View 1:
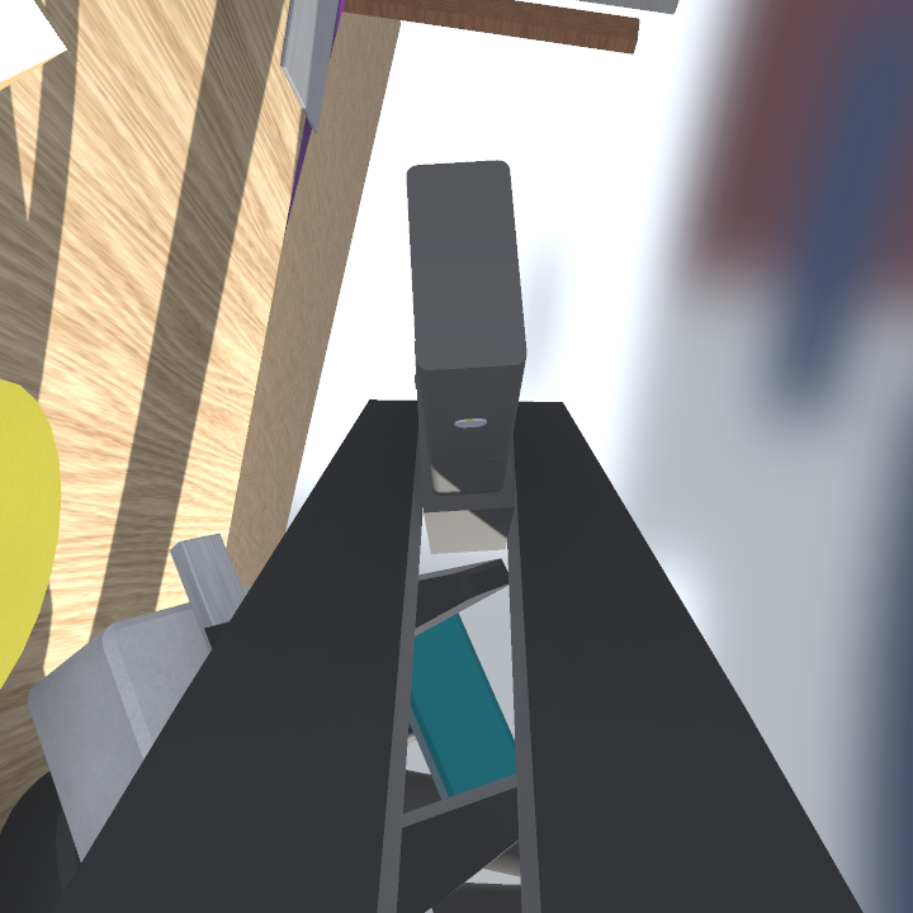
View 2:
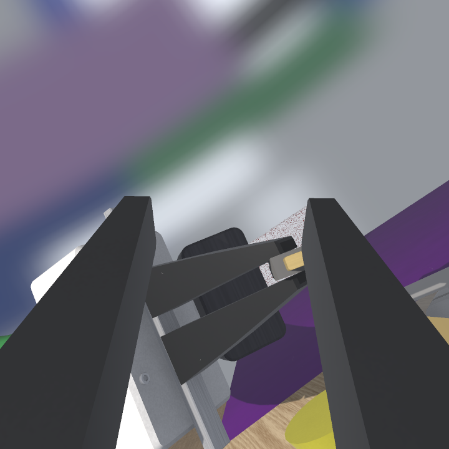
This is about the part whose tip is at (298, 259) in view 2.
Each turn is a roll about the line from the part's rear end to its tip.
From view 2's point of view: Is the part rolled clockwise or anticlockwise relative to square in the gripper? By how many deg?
Clockwise, 4 degrees
